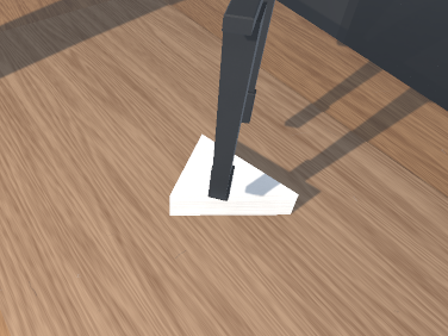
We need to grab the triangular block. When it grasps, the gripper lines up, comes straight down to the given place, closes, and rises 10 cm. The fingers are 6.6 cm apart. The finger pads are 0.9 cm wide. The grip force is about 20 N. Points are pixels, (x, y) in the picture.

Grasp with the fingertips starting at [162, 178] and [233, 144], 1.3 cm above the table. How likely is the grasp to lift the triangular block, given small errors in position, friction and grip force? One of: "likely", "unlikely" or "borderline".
borderline
